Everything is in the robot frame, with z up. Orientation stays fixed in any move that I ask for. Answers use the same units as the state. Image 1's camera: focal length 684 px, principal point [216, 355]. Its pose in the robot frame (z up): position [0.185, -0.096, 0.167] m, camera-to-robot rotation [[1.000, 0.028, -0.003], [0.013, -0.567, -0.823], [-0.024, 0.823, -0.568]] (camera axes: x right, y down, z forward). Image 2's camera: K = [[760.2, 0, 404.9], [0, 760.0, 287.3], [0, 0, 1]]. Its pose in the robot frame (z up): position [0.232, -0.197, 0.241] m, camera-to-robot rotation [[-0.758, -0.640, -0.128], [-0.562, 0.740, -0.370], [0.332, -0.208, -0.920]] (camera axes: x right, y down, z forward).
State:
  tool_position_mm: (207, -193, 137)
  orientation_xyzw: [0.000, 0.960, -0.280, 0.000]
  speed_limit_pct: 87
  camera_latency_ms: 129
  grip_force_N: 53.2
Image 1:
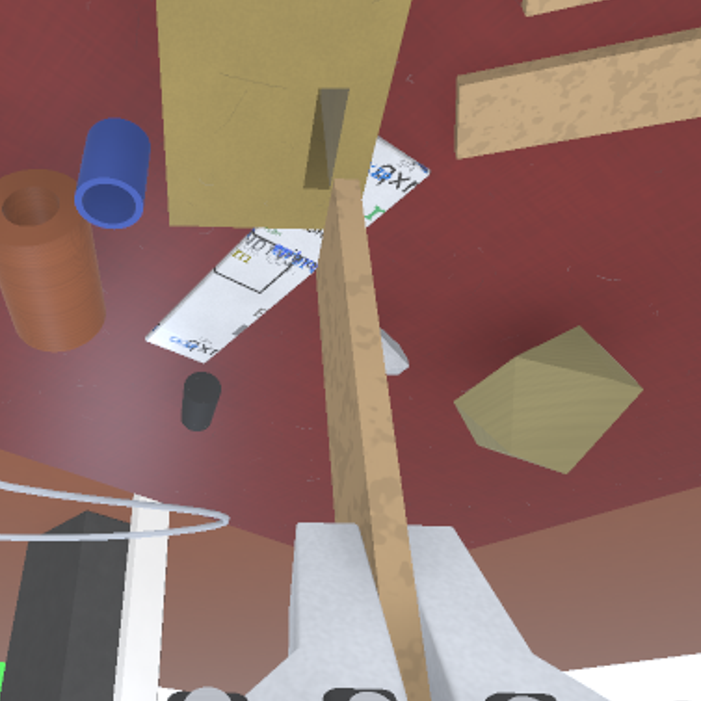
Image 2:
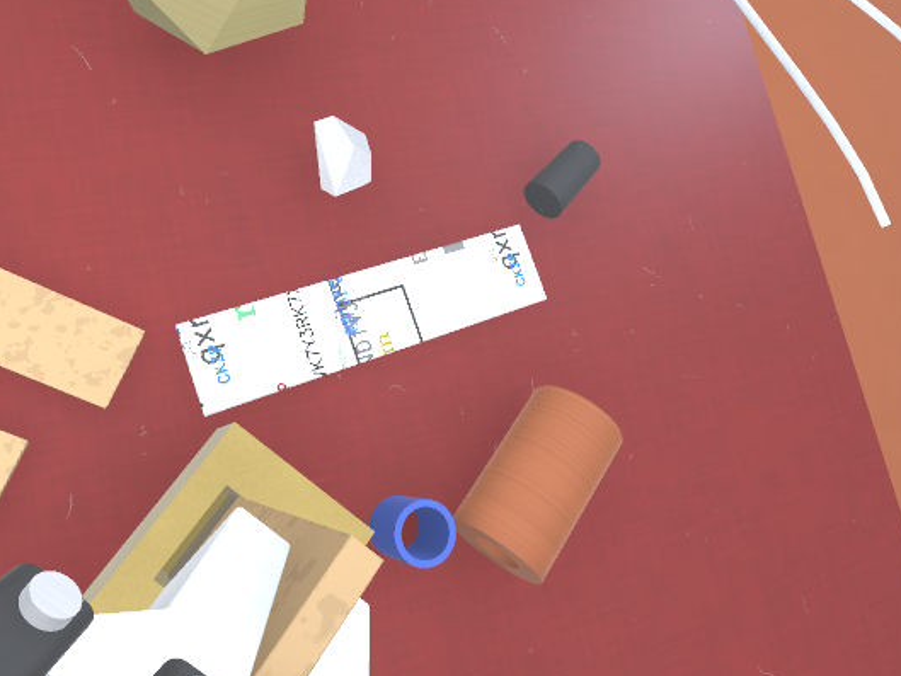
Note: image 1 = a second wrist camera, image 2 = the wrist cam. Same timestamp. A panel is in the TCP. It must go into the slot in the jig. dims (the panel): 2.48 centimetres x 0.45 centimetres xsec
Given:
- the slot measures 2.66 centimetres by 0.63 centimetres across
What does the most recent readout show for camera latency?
129 ms

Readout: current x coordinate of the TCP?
207

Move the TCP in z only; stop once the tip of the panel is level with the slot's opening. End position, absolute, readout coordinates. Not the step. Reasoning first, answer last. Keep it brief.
Now at (207, -193, 137)
Move by (0, 0, -27)
x: 207 + 0 = 207
y: -193 + 0 = -193
z: 137 - 27 = 110
So: (207, -193, 110)
